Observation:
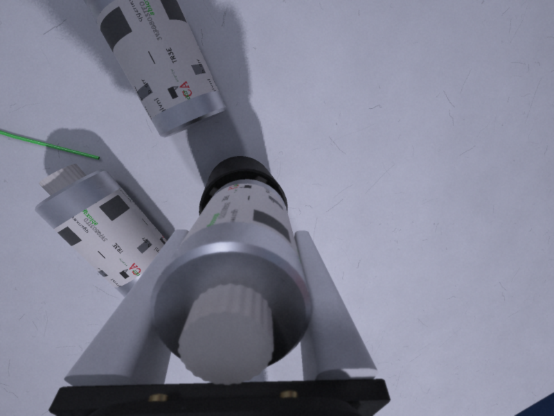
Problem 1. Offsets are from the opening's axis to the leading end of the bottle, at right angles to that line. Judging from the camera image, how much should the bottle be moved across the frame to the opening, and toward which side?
1.2 mm toward the left

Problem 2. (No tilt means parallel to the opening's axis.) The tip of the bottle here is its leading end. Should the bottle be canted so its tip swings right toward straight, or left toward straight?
Left

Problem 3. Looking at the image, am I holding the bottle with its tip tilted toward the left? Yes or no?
No
